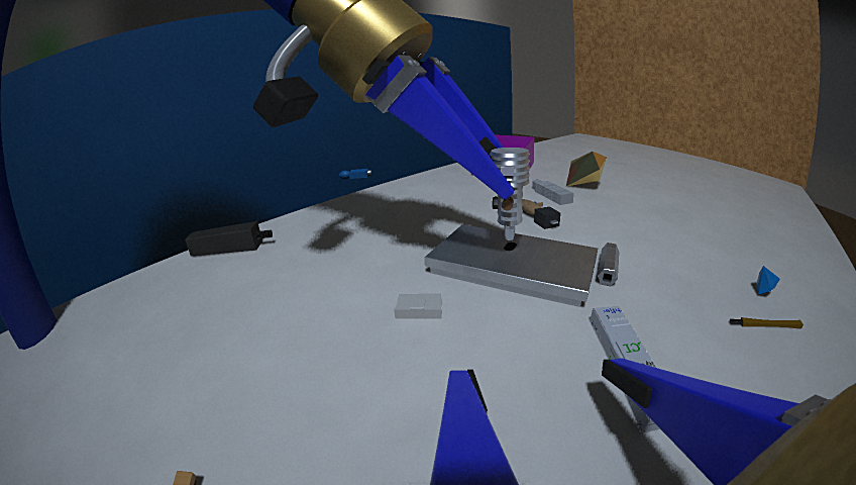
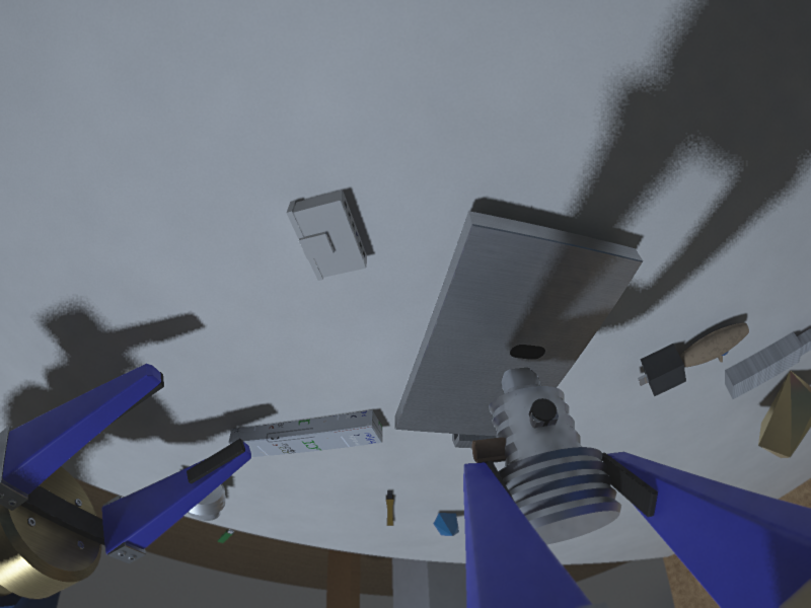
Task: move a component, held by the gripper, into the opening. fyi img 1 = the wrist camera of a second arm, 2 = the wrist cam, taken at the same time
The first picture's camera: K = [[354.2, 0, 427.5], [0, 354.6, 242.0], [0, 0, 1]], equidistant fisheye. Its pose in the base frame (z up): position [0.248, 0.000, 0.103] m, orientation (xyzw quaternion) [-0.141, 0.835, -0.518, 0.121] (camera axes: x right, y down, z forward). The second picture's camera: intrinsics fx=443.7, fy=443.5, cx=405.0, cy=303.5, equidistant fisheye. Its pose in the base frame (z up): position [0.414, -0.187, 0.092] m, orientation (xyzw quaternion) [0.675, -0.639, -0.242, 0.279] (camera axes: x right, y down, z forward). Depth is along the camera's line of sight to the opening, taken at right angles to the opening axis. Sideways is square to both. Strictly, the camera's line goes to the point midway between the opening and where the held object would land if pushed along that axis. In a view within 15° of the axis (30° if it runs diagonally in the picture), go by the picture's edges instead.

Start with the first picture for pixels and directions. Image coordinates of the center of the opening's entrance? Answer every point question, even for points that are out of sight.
(510,246)
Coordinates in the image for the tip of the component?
(509,237)
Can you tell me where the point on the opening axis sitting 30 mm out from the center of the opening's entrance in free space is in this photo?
(511,210)
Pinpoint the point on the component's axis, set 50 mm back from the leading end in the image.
(510,172)
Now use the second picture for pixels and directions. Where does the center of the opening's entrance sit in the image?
(527,352)
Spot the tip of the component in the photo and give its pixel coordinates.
(517,372)
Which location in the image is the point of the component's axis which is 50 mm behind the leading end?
(553,487)
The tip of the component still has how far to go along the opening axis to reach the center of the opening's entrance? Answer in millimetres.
11 mm
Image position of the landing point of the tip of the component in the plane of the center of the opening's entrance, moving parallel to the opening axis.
(512,352)
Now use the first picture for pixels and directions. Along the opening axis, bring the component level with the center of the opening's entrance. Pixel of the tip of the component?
(509,250)
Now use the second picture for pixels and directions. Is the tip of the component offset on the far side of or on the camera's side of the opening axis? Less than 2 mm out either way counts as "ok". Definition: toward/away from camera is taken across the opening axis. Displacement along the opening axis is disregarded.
camera's side
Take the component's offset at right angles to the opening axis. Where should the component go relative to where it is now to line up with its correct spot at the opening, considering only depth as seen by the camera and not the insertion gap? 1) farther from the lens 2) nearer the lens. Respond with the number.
1
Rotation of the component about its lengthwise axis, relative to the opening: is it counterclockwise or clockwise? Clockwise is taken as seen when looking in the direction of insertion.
counterclockwise
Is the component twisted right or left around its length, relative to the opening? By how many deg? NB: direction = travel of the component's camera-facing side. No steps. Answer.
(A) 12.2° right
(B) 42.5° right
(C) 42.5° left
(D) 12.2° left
D
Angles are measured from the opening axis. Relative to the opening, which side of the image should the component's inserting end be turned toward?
Right
